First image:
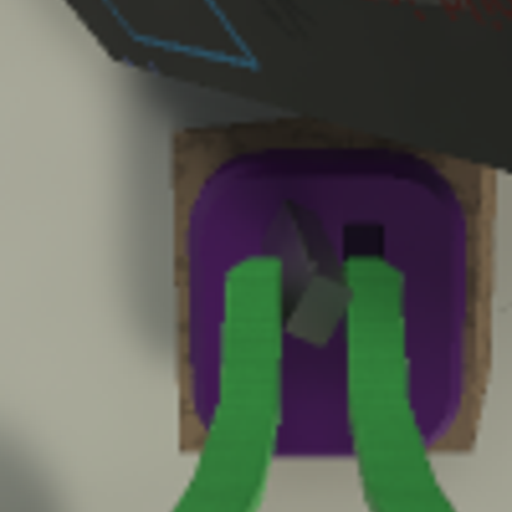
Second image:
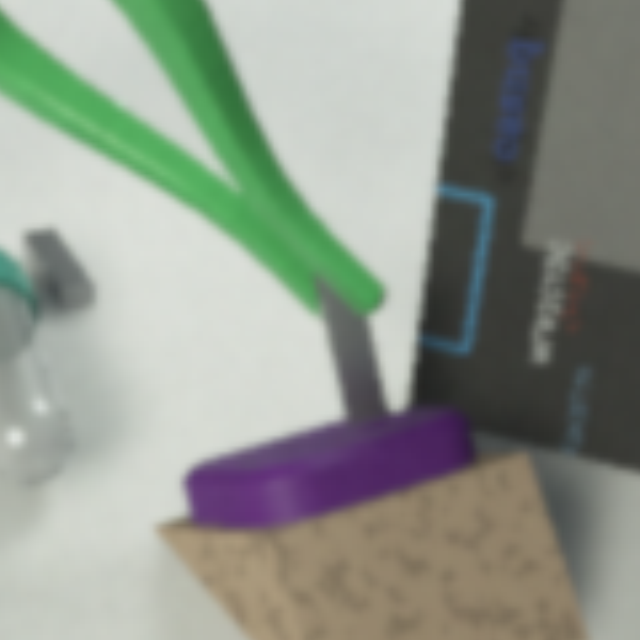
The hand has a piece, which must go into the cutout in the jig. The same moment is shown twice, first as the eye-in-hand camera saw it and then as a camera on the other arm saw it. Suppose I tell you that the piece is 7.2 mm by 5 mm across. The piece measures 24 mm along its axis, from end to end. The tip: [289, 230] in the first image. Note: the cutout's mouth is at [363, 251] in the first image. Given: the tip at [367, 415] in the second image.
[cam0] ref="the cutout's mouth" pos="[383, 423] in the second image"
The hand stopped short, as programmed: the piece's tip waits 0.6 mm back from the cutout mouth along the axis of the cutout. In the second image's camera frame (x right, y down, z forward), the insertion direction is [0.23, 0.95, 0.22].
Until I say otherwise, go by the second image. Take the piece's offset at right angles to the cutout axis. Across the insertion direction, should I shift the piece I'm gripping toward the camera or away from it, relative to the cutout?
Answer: I should shift it toward the camera.

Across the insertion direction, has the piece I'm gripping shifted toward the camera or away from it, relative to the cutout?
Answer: It has shifted away from the camera.

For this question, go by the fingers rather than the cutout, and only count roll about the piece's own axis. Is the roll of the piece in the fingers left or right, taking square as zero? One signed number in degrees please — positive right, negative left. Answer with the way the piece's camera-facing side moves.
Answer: -29

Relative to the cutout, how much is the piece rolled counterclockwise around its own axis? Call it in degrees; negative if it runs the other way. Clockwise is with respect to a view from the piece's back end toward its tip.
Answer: -29

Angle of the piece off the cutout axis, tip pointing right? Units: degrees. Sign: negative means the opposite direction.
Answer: 0

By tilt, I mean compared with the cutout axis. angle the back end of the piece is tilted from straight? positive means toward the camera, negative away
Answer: +10°

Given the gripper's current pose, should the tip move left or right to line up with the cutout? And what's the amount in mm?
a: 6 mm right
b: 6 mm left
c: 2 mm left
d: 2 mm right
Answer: d

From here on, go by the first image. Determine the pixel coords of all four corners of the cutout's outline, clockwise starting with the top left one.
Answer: [343, 223], [384, 223], [383, 279], [342, 279]

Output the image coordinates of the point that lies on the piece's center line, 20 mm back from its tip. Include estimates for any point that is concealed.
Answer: [313, 294]

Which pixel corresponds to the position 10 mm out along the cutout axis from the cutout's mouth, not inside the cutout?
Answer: [366, 275]

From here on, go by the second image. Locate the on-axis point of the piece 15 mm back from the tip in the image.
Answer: [347, 327]

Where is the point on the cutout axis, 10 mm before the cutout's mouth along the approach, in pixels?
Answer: [369, 360]

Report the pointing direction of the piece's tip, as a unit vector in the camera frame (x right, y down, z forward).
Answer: [0.24, 0.89, 0.39]

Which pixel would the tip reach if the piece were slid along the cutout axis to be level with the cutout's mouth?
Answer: [367, 419]

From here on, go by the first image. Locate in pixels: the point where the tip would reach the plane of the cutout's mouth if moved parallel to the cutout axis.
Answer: [289, 229]

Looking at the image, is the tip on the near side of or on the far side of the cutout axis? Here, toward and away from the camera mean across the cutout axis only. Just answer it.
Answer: Near side
